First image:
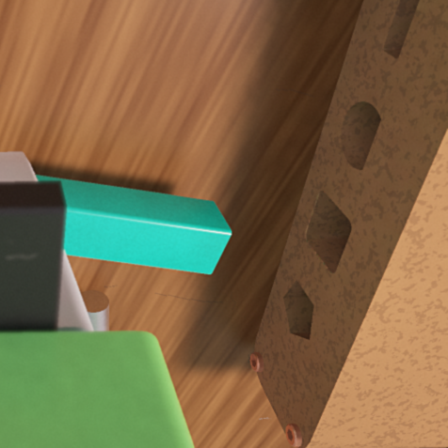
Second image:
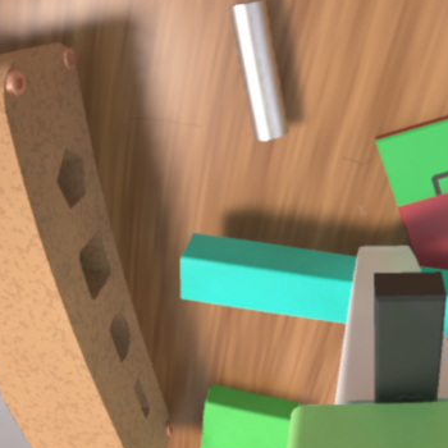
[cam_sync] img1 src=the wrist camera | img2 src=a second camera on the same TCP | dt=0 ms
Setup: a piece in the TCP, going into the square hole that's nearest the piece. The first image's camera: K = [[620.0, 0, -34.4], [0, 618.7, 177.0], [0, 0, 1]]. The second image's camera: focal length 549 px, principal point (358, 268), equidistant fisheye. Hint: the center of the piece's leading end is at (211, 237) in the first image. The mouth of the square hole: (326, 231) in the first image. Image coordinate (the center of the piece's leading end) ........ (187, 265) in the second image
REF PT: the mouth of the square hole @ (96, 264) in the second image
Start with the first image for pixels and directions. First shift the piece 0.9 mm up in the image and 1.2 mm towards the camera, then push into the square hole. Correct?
Not yet. That move goes the wrong way. Tilt the piece's back end 9° down in the image and 7° away from the camera, pivoting on its tip. Move the piece 0.9 mm up in the image and 1.2 mm away from the camera. Then push it straight in.
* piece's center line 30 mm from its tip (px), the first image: (96, 220)
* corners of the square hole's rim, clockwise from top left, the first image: (320, 188), (352, 225), (333, 276), (304, 237)
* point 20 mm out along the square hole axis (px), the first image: (247, 232)
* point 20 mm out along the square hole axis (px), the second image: (157, 263)
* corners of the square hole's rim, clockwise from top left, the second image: (99, 227), (112, 272), (93, 302), (78, 255)
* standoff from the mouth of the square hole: 29.6 mm
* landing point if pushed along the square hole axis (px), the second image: (94, 267)
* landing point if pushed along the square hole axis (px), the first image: (329, 235)
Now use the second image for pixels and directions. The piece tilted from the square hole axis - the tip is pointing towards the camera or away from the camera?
towards
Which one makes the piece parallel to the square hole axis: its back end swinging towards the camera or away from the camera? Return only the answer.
towards
